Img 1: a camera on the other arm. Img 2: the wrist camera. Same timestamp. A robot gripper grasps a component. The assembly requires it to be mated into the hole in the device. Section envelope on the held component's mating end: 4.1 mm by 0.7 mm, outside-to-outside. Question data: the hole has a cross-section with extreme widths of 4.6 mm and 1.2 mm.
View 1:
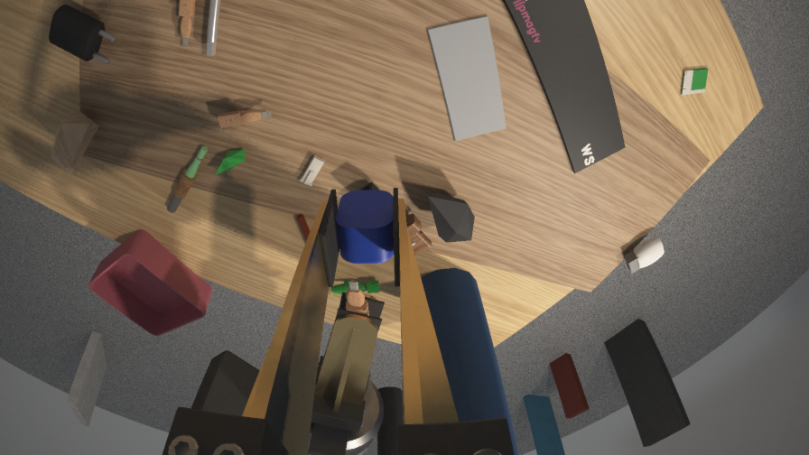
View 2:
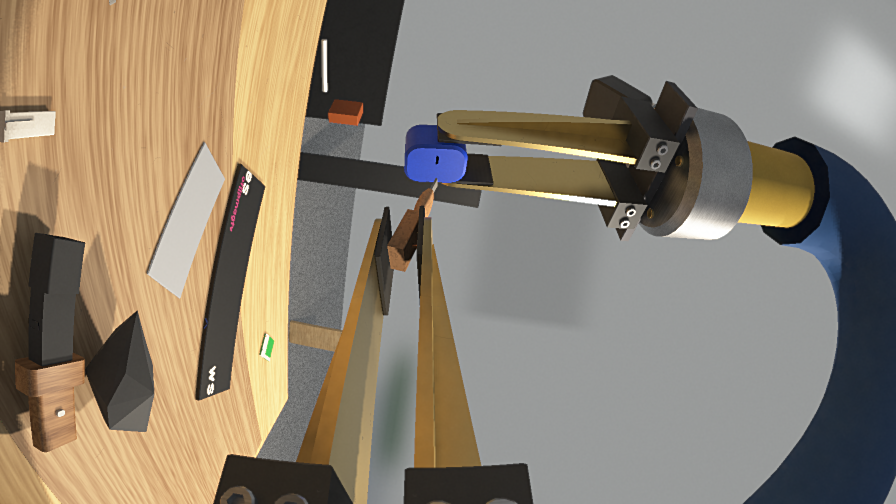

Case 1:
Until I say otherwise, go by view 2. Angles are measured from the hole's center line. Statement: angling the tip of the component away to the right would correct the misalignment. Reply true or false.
false

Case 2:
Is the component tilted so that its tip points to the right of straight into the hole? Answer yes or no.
yes

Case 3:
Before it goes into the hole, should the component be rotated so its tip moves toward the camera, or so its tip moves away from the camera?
It should be rotated so its tip moves toward the camera.

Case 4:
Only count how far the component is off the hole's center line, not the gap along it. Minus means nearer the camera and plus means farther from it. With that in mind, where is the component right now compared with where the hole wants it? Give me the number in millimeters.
-5.0 mm
